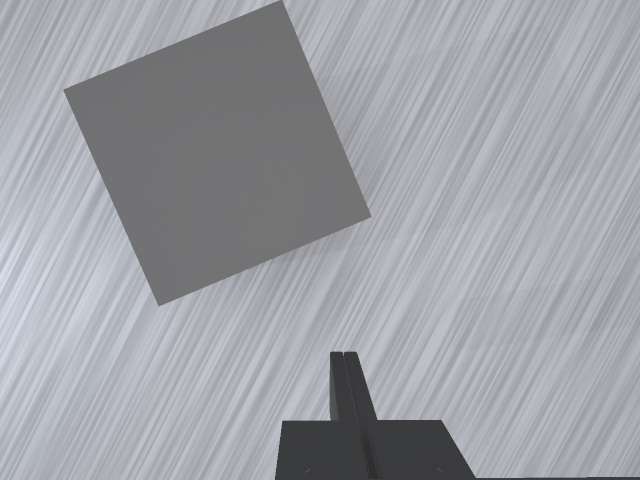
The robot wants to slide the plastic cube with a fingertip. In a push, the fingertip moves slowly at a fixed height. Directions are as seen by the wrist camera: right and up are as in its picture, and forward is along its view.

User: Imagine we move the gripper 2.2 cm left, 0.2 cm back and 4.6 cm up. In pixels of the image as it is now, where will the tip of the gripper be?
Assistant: [267, 225]

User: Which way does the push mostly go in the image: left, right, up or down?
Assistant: up

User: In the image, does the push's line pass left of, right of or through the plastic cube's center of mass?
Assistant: Through it

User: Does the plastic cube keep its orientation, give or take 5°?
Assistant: Yes.

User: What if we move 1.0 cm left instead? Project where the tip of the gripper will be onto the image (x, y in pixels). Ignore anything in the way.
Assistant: [310, 378]

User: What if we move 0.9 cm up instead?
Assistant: [342, 349]
